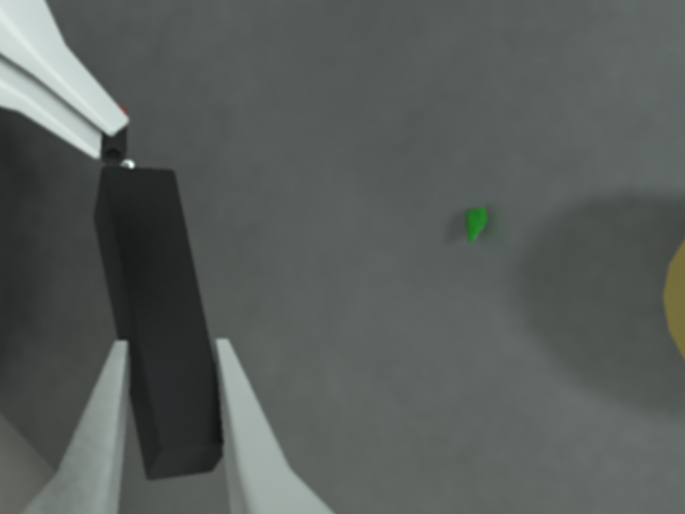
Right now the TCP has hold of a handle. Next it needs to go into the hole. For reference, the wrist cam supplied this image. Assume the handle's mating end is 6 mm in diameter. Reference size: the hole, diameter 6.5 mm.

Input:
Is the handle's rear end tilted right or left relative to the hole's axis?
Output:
right
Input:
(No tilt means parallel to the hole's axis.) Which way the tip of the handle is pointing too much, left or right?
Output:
It points too much to the left.
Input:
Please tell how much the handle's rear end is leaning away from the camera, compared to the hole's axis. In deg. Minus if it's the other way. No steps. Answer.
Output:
-1
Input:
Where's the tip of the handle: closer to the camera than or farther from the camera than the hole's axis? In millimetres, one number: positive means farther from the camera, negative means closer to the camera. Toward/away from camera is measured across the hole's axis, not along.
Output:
-2
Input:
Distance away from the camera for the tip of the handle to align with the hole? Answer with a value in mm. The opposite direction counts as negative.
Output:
2
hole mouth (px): (113, 155)
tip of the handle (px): (127, 165)
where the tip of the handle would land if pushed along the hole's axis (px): (127, 151)
